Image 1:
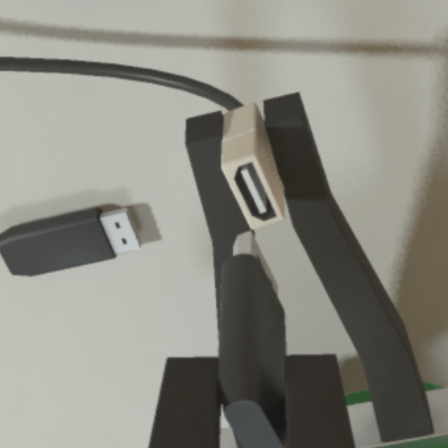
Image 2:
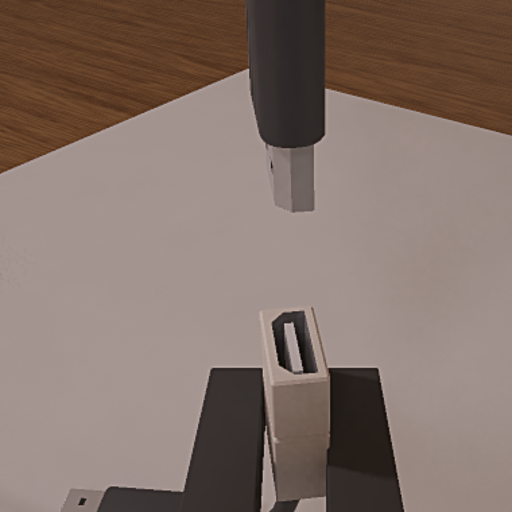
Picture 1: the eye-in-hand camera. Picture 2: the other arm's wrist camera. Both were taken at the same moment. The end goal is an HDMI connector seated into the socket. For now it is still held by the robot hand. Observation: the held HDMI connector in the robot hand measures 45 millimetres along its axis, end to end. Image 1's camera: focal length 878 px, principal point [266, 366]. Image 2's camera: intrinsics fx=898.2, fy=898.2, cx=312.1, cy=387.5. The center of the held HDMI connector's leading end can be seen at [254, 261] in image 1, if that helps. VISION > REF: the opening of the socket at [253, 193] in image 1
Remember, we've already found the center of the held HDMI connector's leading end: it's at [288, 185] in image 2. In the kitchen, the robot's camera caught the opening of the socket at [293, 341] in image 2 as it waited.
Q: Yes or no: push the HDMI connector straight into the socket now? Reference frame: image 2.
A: Yes. It's lined up and straight, so push it straight in.
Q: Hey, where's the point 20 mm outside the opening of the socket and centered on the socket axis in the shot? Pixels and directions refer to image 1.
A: [253, 248]
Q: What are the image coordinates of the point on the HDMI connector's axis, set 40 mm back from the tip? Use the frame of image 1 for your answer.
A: [254, 409]
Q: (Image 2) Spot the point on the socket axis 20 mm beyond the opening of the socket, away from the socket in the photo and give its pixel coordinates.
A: [289, 216]
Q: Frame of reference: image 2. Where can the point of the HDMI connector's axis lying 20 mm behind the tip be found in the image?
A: [283, 19]
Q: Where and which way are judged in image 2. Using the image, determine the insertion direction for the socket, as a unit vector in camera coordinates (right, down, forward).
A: [0.01, 0.76, 0.65]
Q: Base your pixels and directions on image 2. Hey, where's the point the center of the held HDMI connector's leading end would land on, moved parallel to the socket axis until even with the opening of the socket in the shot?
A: [293, 341]
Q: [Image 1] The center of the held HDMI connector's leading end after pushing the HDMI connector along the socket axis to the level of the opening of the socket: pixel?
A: [253, 193]
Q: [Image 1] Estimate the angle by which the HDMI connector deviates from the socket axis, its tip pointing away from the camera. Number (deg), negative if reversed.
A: 0
